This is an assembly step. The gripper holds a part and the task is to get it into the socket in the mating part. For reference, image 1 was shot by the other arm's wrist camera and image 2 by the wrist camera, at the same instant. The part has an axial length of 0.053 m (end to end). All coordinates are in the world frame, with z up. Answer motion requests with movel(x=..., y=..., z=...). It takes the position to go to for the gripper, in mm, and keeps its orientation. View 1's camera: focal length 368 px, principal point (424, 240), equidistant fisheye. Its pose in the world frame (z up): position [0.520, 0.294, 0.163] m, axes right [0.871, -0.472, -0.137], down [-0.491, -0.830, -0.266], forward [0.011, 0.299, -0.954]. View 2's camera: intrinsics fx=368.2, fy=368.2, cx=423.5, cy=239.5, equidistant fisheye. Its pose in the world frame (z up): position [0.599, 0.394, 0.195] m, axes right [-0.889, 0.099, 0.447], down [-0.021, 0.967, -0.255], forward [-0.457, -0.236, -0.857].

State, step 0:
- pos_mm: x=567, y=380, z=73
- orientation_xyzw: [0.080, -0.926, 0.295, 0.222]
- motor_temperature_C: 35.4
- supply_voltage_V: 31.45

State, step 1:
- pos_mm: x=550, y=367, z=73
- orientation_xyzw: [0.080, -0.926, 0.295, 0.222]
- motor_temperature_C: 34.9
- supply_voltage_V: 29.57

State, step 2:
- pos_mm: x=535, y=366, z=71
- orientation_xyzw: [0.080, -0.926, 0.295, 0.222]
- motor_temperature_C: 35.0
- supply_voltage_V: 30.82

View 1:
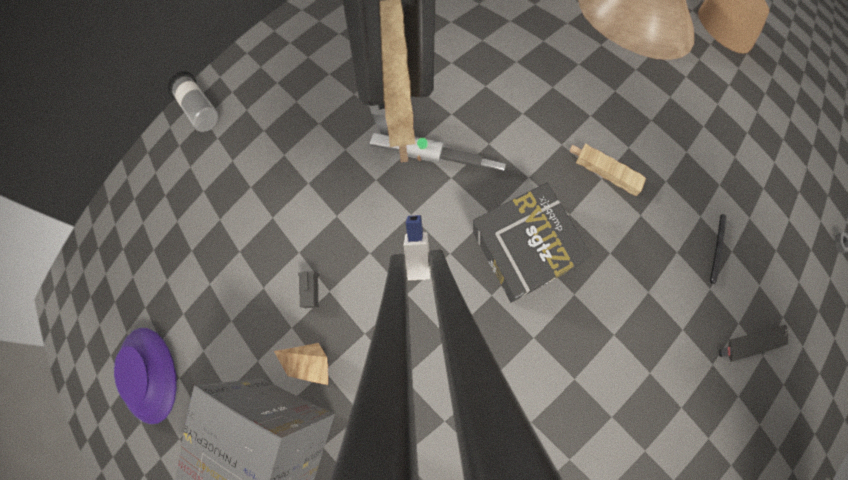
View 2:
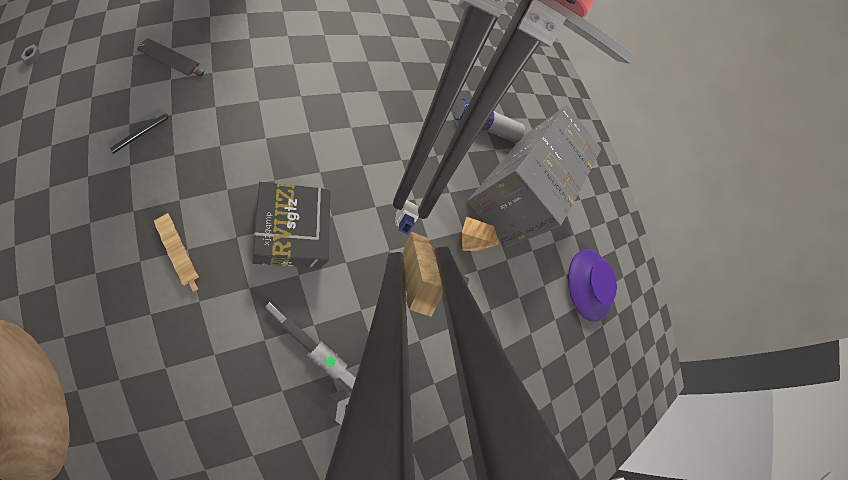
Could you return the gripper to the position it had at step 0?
movel(x=567, y=380, z=73)

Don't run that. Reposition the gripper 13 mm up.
movel(x=535, y=366, z=84)
